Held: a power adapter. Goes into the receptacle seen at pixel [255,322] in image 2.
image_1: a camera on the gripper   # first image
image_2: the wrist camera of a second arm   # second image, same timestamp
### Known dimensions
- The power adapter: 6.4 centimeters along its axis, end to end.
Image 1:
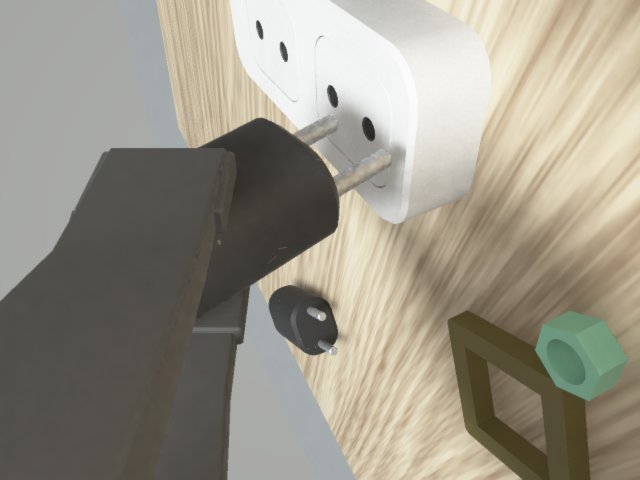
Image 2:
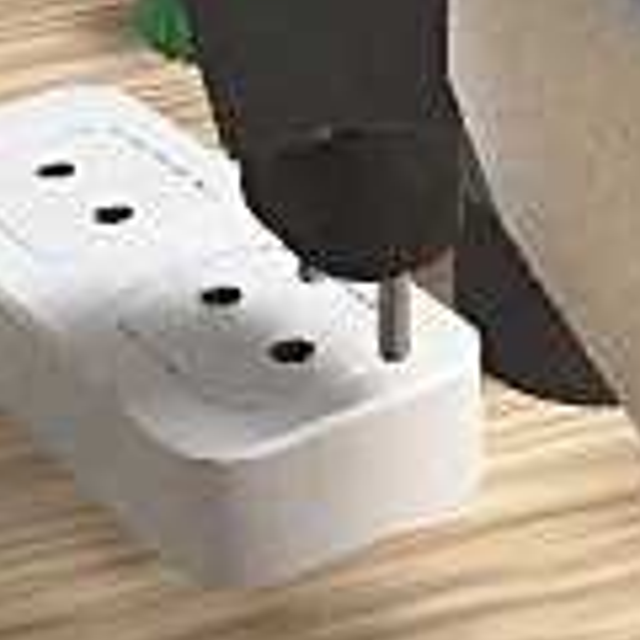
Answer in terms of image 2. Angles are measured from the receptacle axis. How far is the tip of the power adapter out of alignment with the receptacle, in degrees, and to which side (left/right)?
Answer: 2 degrees, left
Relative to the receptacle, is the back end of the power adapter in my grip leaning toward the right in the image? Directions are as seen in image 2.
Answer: Yes
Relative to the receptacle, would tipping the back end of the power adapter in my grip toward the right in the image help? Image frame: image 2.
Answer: No
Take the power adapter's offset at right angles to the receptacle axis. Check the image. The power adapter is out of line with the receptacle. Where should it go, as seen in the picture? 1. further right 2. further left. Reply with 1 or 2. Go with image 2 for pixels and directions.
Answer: 2
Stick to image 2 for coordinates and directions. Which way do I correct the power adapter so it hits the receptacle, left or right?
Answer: left
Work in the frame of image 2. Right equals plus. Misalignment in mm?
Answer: 13.4 mm
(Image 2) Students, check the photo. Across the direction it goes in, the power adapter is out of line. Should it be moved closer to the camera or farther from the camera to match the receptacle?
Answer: Farther
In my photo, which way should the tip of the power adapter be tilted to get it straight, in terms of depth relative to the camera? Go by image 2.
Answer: Toward the camera
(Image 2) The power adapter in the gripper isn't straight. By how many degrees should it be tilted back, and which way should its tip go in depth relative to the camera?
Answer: 11°, tip toward the camera
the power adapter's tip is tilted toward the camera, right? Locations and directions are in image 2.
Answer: no
